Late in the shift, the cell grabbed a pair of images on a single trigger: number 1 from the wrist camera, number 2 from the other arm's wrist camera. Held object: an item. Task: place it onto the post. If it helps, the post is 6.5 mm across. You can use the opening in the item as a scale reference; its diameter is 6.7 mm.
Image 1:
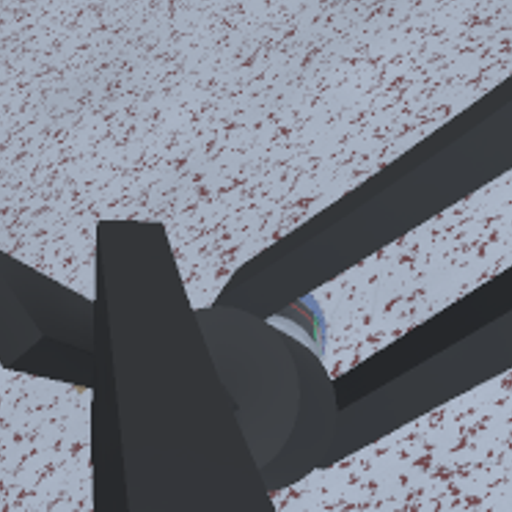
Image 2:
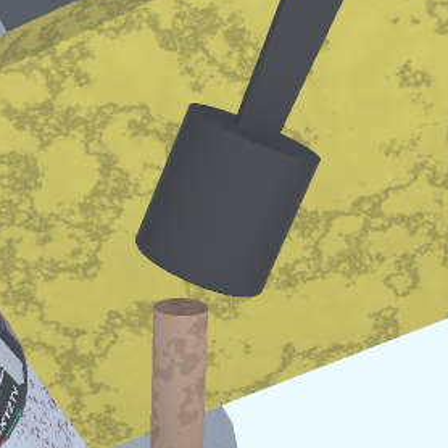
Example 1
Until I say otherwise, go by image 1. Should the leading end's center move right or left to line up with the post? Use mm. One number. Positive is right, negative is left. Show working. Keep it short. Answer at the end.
Leading end at (260, 410), post at (255, 424)
Gap along the axis ≈ 5.7 mm
Pushed straight on, it lands at (262, 398)
Its miss has a component of 8.0 px right
Scale that way ≈ 9.72 px/mm
Offset = 8.0 / 9.72 = 0.8 mm
Answer: -0.8

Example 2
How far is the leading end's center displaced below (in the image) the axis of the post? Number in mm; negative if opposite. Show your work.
Leading end at (260, 410), post at (255, 424)
Gap along the axis ≈ 5.7 mm
Pushed straight on, it lands at (262, 398)
Its miss has a component of 27.0 px up in the image
Scale that way ≈ 9.87 px/mm
Offset = 27.0 / 9.87 = 2.7 mm
Answer: -2.7

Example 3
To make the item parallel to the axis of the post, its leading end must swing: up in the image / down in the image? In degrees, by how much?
Up, 17°

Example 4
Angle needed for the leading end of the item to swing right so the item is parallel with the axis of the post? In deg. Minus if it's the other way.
-11
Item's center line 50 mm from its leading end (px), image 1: (104, 347)
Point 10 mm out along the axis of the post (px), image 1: (250, 447)
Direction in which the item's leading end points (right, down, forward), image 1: [0.33, 0.36, 0.87]
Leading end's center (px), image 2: (197, 266)
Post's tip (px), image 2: (180, 306)
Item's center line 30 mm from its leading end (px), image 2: (303, 18)
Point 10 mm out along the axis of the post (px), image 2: (183, 225)
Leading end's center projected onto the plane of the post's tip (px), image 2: (196, 313)

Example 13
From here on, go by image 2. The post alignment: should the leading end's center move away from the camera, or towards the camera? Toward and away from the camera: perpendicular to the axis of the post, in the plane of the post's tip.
Away
